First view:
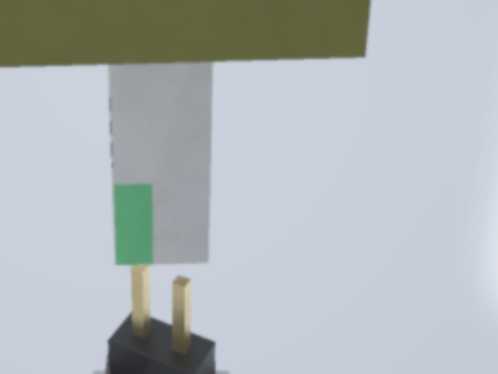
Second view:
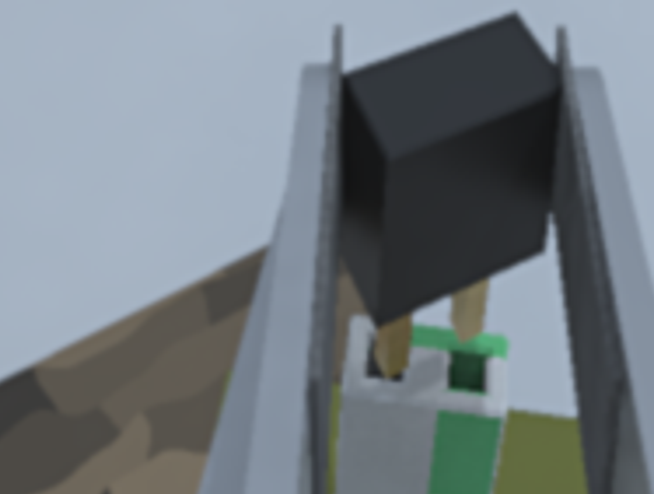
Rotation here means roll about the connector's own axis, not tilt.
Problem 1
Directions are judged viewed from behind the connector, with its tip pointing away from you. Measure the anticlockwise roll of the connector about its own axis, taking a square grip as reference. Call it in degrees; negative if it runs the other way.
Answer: 26.3
